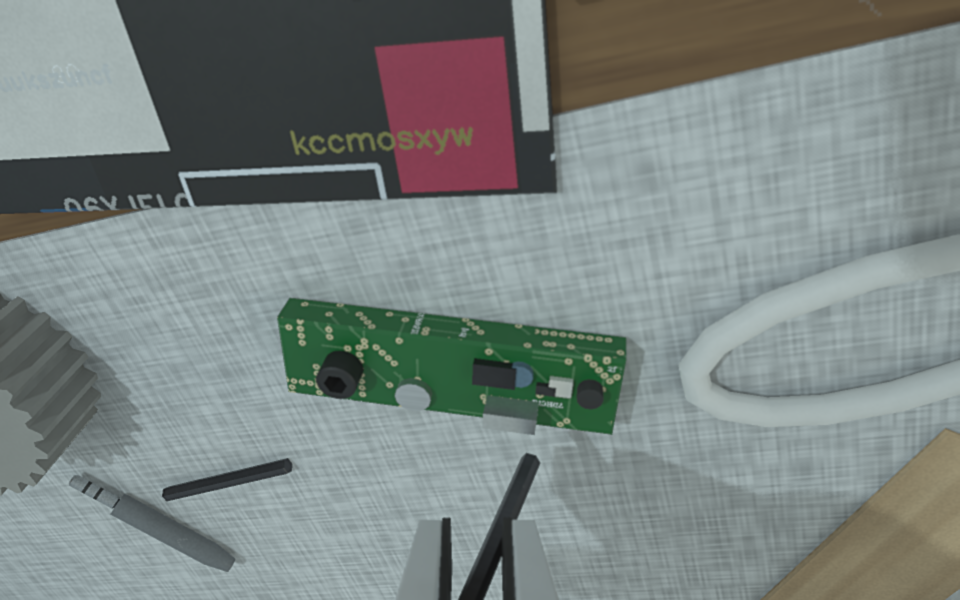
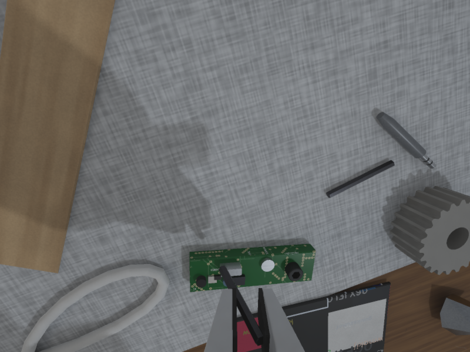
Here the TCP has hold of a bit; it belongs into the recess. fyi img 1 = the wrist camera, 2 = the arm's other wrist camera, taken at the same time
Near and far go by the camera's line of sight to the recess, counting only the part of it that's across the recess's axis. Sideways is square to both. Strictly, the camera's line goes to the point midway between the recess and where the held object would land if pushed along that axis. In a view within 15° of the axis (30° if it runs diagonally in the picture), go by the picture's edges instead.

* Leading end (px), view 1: x=531, y=459
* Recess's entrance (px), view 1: x=335, y=384
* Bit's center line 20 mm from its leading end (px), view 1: x=498, y=534
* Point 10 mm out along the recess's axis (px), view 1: x=319, y=417
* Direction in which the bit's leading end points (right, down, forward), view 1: [0.36, -0.53, 0.77]
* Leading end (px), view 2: x=222, y=268
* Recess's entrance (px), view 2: x=296, y=275
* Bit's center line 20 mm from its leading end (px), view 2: x=237, y=296
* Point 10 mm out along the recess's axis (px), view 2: x=303, y=288
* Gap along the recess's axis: 3.1 mm
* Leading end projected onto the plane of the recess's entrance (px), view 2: x=221, y=264
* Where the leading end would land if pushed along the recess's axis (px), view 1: x=532, y=448

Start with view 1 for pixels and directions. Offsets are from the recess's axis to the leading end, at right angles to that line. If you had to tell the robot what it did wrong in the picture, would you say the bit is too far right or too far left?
I'd say it's too far right.

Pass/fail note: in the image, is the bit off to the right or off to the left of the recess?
Off to the right

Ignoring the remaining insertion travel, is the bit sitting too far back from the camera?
Yes.

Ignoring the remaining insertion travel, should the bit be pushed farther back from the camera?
No.

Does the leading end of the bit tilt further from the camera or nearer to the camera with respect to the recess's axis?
Nearer

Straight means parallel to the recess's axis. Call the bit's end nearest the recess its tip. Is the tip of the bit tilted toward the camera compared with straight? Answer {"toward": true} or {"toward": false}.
{"toward": true}

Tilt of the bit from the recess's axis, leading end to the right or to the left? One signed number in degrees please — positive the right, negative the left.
12

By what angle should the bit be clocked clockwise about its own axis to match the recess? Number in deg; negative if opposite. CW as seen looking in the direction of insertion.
2

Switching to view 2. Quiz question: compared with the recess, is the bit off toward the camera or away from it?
Toward it

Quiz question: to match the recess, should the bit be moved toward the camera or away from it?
Away from it
